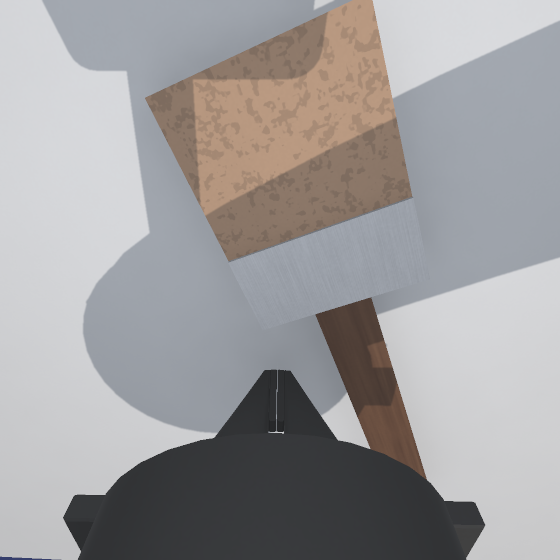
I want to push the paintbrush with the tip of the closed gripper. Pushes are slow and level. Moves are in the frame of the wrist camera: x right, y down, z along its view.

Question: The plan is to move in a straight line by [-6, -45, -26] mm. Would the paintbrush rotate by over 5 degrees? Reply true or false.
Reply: true

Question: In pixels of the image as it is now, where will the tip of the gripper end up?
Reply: [257, 251]

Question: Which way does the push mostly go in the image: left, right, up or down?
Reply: up
